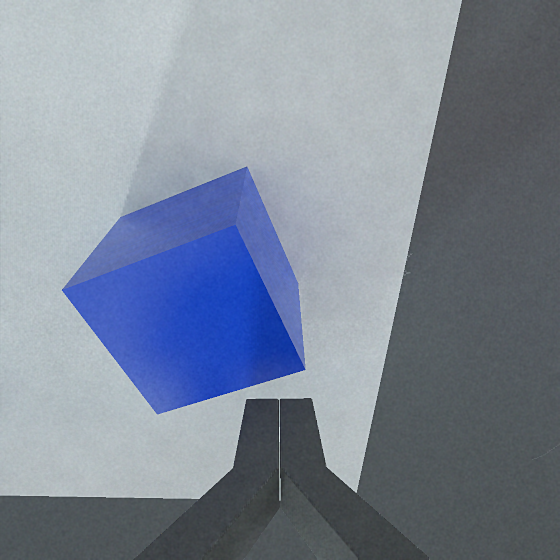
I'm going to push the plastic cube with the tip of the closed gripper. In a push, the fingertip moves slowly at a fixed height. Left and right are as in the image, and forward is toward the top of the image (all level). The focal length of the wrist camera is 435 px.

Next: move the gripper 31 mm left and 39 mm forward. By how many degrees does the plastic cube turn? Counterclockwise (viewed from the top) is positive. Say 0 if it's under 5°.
-33
